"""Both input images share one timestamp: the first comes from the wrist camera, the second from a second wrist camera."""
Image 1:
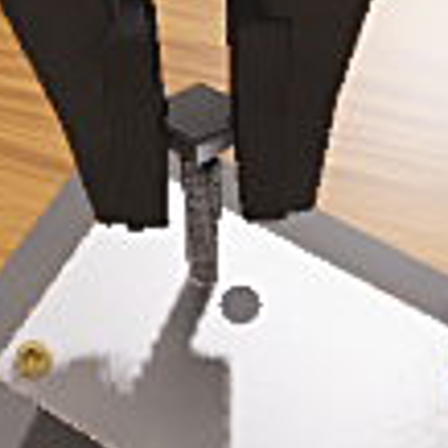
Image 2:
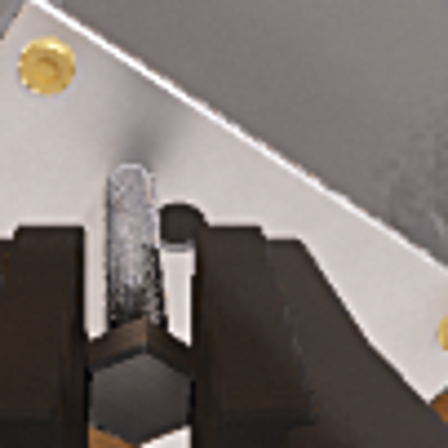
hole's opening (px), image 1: (240, 304)
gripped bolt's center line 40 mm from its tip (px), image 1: (199, 126)
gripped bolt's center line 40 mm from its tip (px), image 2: (138, 378)
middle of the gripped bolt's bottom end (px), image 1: (204, 273)
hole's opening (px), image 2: (177, 227)
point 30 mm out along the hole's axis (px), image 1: (239, 222)
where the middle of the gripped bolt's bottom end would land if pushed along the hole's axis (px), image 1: (204, 274)
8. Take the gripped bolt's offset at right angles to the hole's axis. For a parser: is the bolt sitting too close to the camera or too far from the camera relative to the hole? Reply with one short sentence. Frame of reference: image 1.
It is too far from the camera.
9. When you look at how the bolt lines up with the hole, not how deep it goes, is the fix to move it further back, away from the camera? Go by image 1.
No
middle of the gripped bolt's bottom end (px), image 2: (130, 186)
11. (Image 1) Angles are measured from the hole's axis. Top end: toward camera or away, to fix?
toward
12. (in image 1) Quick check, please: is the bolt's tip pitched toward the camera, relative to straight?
Yes
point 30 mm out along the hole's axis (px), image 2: (186, 389)
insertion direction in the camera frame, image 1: [0.06, 0.41, 0.91]
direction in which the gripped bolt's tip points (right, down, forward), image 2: [-0.02, -0.49, 0.87]
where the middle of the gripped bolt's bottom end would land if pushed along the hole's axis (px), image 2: (130, 184)
